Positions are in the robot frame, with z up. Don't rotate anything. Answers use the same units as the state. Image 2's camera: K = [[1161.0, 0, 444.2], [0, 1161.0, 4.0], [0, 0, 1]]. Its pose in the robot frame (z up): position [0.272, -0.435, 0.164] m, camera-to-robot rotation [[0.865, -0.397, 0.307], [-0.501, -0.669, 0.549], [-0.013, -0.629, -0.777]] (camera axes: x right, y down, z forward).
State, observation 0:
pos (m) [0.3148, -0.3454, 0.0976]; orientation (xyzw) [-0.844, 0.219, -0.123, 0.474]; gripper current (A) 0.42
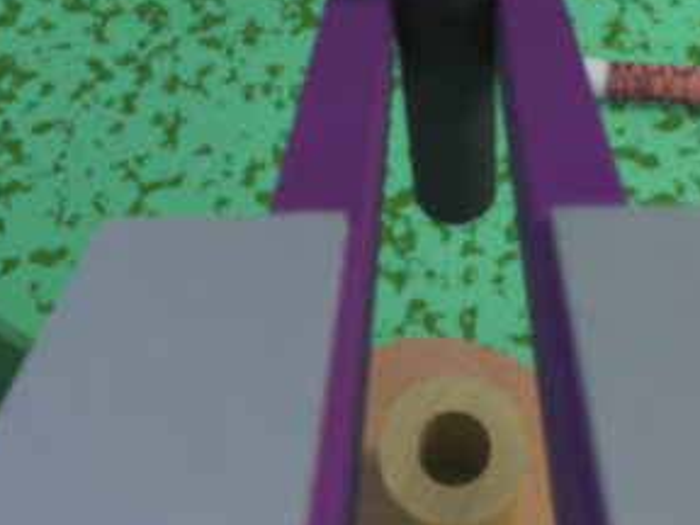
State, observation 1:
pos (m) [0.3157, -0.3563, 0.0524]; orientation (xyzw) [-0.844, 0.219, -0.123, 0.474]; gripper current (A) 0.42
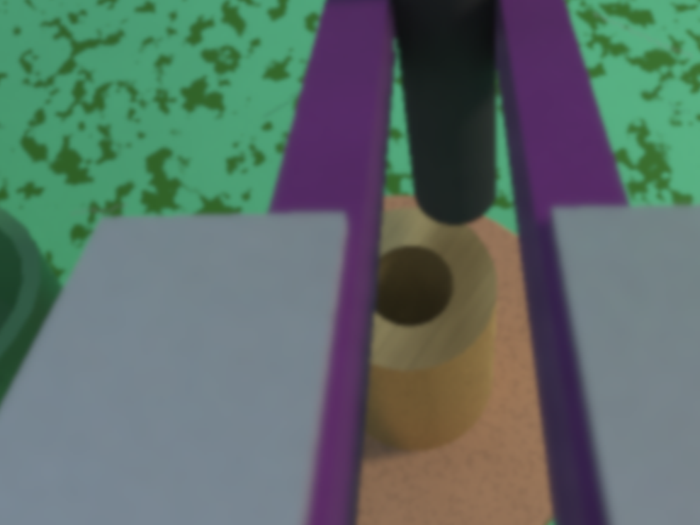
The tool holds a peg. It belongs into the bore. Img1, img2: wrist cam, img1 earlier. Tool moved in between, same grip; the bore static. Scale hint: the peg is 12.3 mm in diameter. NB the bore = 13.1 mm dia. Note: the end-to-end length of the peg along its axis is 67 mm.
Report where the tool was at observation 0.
[0.3148, -0.3454, 0.0976]
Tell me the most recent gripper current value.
0.42 A
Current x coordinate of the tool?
0.3157
